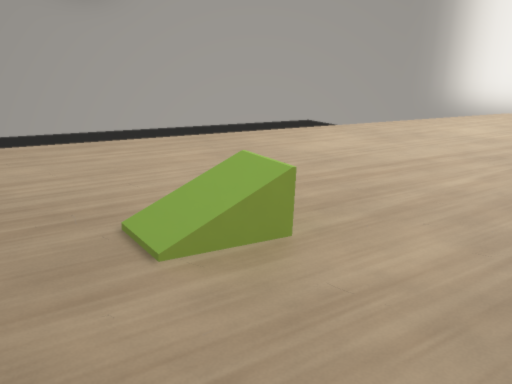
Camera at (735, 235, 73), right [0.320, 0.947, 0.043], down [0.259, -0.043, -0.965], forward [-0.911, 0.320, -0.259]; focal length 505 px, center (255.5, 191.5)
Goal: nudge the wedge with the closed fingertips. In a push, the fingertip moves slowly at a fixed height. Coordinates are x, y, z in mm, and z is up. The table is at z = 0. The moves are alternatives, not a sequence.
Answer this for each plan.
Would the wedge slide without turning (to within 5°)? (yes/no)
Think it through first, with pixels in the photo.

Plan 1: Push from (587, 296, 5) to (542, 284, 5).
Center of mass: (224, 206)
Path: (276, 266) to (209, 225)
Looking along the push, its line passes 10 mm left of the center of mass.
Pushing on the left turns it clockwise.
Answer: no

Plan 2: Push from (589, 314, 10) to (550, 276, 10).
Center of mass: (224, 206)
Path: (328, 249) to (196, 220)
Looking along the push, its line passes 22 mm left of the center of mass.
Pushing on the left turns it clockwise.
Answer: no

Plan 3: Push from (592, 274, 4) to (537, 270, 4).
Center of mass: (224, 206)
Path: (217, 279) to (174, 225)
Looking along the push, its line passes 22 mm left of the center of mass.
Pushing on the left turns it clockwise.
Answer: no

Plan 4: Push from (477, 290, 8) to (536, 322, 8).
Center of mass: (224, 206)
Path: (193, 179) to (290, 208)
Looking along the push, its line passes 26 mm left of the center of mass.
Pushing on the left turns it clockwise.
Answer: no

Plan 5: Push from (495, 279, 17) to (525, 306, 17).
Center of mass: (224, 206)
Path: (179, 171) to (250, 184)
Looking along the push, its line passes 17 mm left of the center of mass.
Pushing on the left turns it clockwise.
Answer: no

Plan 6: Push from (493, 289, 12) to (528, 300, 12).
Center of mass: (224, 206)
Path: (196, 180) to (237, 198)
Looking along the push, its line passes 10 mm left of the center of mass.
Pushing on the left turns it clockwise.
Answer: no
